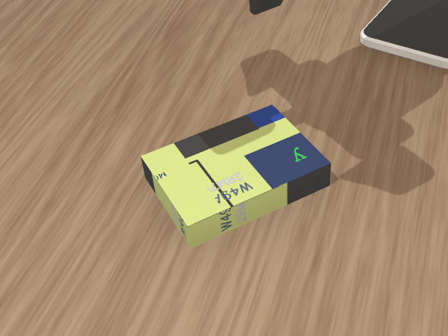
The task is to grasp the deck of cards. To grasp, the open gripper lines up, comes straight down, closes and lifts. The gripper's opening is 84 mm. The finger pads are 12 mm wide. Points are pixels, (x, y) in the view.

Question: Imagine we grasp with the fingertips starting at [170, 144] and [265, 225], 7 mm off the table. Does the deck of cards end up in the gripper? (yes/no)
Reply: yes
